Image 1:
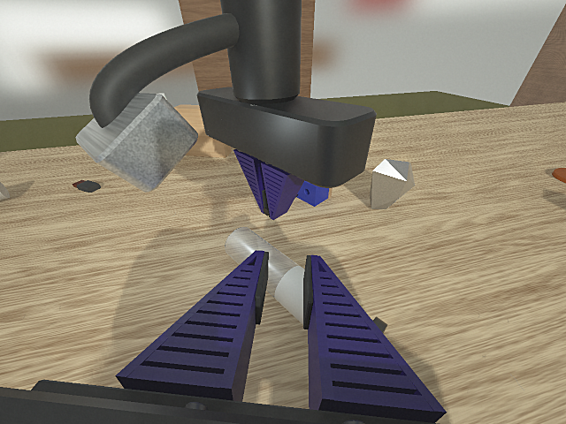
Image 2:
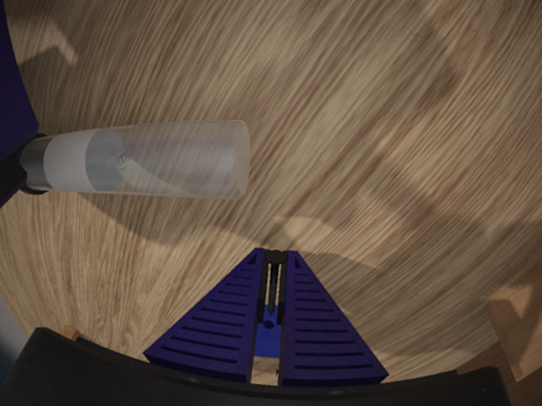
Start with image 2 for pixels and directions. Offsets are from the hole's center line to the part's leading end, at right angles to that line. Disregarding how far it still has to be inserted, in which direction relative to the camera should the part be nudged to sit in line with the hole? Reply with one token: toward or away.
away
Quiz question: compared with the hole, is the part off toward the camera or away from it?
Toward it
